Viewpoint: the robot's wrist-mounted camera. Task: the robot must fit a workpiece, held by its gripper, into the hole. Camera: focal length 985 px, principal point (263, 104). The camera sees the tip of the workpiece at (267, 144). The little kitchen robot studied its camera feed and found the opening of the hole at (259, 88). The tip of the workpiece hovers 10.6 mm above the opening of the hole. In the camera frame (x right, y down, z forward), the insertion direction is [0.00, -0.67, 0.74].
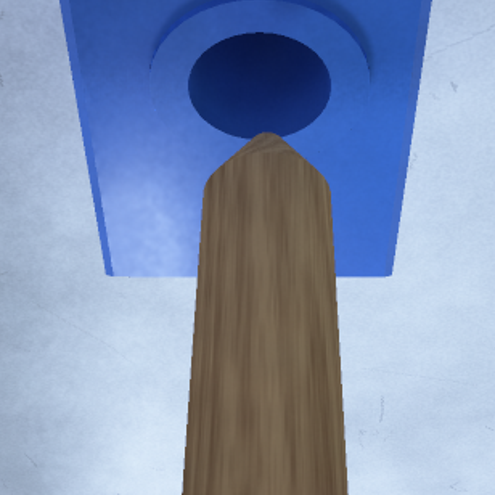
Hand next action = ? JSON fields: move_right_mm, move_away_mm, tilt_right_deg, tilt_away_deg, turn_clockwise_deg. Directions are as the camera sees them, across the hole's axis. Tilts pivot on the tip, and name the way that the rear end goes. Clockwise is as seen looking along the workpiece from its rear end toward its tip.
{"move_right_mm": -1.0, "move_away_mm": 0.0, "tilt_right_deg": 0, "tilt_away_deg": 0, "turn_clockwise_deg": 0}
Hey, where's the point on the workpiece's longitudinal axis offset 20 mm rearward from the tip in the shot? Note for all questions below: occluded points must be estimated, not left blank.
(266, 269)
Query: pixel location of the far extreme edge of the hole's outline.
(259, 139)
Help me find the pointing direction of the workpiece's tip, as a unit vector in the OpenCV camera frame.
[0.01, -0.67, 0.74]
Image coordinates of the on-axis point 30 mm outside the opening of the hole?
(258, 265)
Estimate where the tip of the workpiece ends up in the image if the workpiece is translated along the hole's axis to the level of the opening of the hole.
(267, 88)
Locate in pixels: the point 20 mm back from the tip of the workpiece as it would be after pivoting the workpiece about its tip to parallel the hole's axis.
(267, 269)
